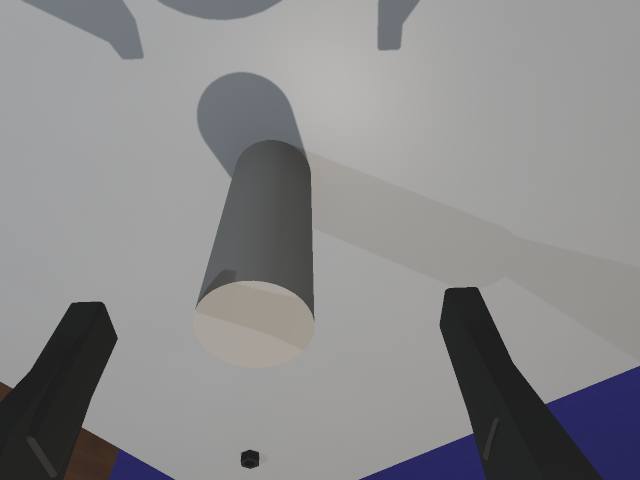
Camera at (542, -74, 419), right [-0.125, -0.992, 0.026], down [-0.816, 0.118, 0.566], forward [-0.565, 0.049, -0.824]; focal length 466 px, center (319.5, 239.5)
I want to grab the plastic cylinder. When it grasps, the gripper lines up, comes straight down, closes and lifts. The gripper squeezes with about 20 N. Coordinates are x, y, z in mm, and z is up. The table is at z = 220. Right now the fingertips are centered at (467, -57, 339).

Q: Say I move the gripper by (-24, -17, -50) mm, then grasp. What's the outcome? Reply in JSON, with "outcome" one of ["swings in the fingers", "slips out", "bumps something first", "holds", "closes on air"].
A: {"outcome": "bumps something first"}

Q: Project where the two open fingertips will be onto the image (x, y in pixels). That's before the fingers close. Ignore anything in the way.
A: (235, 263) and (455, 255)

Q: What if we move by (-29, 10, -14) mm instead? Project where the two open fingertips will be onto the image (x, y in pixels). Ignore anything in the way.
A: (131, 360) and (392, 350)

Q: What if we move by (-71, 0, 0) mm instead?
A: (195, 479) and (436, 470)

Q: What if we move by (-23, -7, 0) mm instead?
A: (169, 381) and (464, 369)

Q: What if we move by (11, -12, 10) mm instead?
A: (133, 311) and (513, 296)

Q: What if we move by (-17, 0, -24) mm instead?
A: (161, 305) and (421, 295)

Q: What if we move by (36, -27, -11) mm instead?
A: (191, 141) and (562, 128)

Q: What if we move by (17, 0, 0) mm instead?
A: (81, 262) and (443, 248)

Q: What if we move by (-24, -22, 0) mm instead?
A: (229, 376) and (525, 365)
